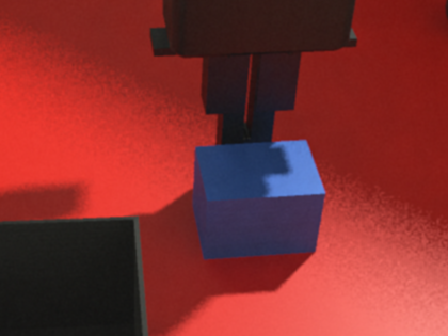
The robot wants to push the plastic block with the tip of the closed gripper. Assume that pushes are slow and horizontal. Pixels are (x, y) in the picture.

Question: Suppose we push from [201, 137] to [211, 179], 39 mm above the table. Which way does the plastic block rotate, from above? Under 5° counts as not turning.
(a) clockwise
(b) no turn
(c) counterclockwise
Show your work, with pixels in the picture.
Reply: In the picture, it goes mostly down.
The center of mass is at [255, 199]. Projected to the push's height, it's at [257, 179].
The push's line passes left of the center of mass.
Pushing down, left of the center of mass, turns it counterclockwise.
Answer: c
